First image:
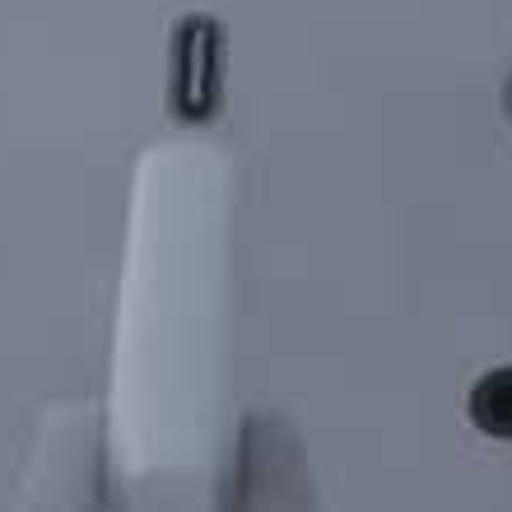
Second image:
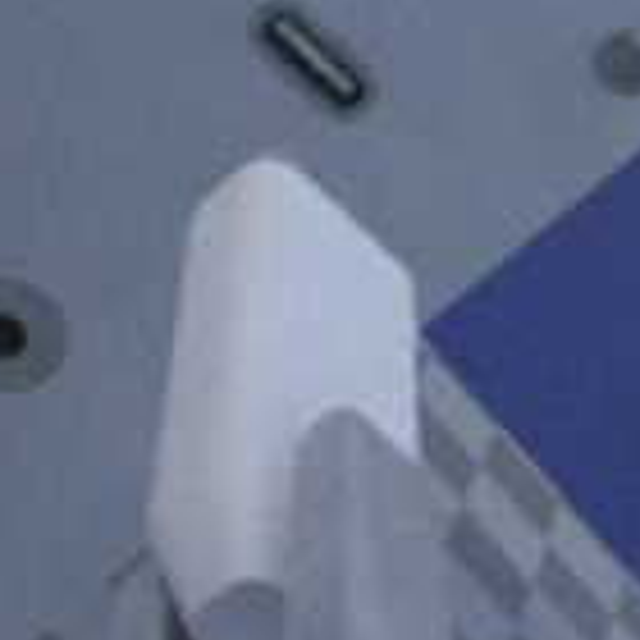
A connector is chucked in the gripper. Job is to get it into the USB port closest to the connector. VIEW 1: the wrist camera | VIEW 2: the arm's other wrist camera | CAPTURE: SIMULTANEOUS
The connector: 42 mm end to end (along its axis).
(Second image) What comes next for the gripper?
It's lined up and straight, so guide it straight in.

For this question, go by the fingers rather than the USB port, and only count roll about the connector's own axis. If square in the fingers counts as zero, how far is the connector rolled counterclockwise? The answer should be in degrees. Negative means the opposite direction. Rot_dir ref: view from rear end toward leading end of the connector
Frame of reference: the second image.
0
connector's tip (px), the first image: (190, 175)
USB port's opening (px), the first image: (197, 70)
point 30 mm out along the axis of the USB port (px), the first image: (185, 249)
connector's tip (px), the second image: (306, 197)
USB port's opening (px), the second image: (314, 61)
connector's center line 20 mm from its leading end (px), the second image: (295, 381)
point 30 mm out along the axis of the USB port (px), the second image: (301, 293)
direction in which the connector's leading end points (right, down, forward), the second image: [0.02, -0.43, 0.90]
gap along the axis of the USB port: 0.0189 m
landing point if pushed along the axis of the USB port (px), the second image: (314, 61)
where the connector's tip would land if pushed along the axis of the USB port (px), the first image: (197, 70)

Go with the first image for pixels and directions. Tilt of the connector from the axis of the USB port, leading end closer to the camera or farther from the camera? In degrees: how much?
0 deg
